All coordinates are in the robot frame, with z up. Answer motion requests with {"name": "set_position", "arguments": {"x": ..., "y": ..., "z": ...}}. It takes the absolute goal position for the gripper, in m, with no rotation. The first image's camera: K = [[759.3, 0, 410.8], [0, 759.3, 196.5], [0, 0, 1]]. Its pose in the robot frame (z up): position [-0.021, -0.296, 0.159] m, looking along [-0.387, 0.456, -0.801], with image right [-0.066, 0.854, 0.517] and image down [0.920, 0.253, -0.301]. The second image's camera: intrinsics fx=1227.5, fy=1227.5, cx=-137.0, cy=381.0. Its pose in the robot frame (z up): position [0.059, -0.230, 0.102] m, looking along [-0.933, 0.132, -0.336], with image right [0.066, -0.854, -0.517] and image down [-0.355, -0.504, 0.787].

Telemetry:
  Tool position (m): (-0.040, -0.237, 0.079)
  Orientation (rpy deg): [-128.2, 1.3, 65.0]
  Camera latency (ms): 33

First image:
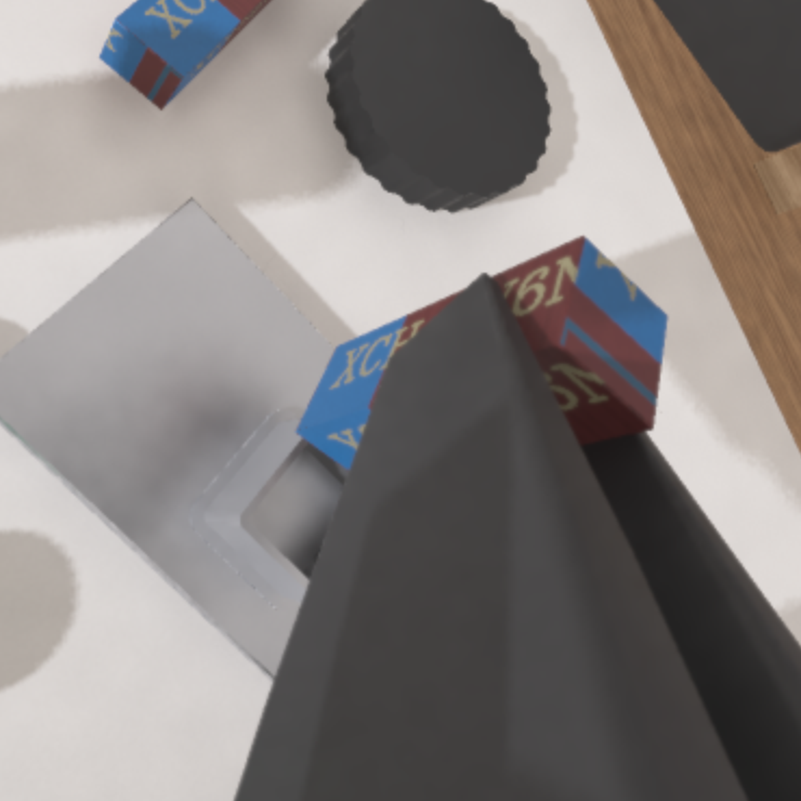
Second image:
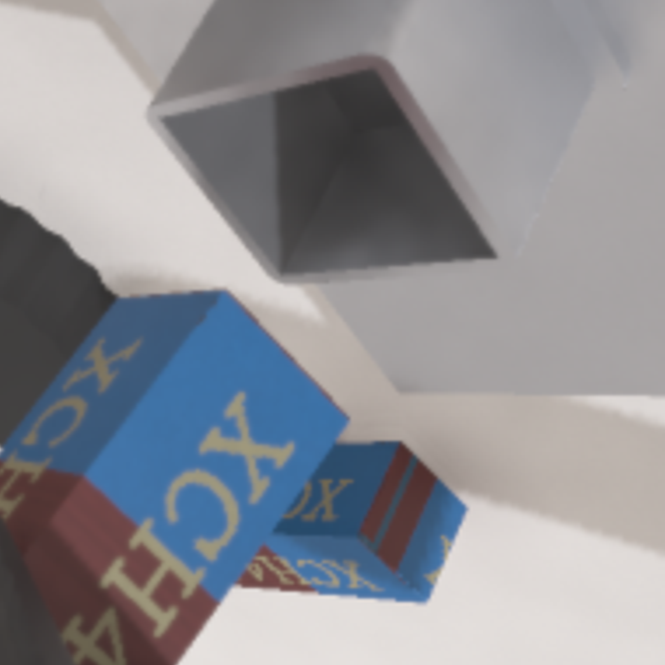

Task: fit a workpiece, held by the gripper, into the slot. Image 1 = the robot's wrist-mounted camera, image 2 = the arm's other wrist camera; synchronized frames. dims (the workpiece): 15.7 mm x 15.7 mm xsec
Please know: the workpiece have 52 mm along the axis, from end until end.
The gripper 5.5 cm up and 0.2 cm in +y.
{"name": "set_position", "arguments": {"x": -0.040, "y": -0.235, "z": 0.134}}
